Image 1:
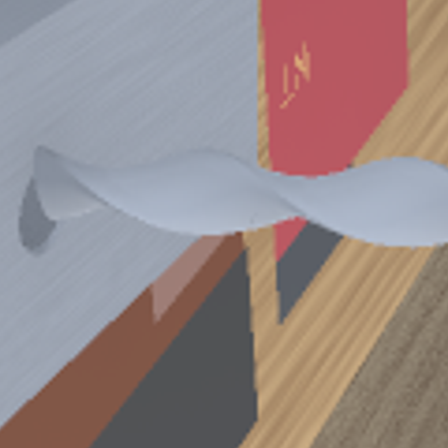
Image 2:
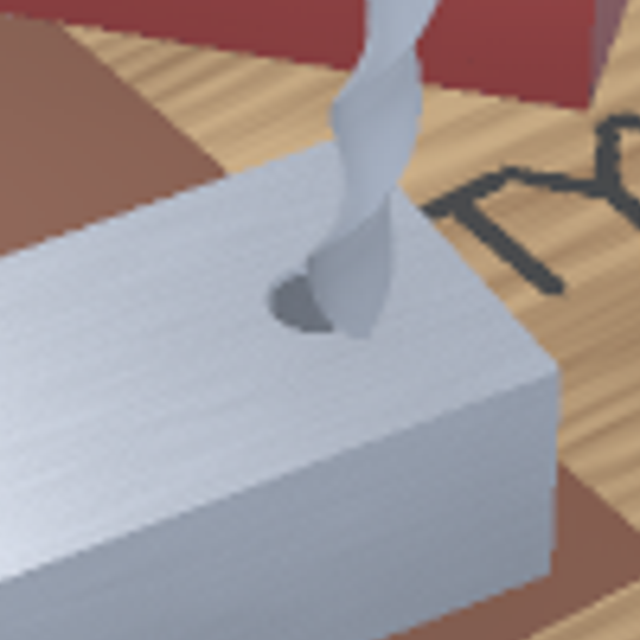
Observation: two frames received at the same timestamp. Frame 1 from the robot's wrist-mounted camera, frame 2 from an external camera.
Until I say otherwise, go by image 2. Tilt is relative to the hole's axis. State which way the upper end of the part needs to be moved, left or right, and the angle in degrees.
Left, 5.7 degrees
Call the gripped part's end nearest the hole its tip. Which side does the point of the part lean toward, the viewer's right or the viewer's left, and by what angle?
The viewer's left, 5.7°
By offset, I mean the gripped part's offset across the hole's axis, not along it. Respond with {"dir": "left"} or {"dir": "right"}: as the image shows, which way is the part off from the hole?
{"dir": "right"}
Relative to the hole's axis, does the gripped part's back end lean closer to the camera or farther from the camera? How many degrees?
closer, 7.5 degrees
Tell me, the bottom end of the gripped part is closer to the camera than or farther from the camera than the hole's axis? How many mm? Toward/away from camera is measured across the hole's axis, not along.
closer, 3 mm
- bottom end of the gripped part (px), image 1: [47, 183]
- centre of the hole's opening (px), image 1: [45, 207]
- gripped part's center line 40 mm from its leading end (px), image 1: [358, 199]
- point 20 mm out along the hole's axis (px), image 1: [198, 240]
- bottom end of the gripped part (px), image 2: [341, 309]
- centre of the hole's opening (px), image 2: [316, 298]
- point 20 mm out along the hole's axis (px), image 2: [318, 161]
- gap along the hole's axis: 1 mm
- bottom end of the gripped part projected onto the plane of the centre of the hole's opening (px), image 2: [341, 315]
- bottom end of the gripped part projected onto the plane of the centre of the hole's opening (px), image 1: [39, 181]
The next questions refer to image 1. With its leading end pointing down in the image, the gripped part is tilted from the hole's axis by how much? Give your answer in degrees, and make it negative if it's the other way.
7.4
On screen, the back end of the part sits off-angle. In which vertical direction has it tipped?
Up
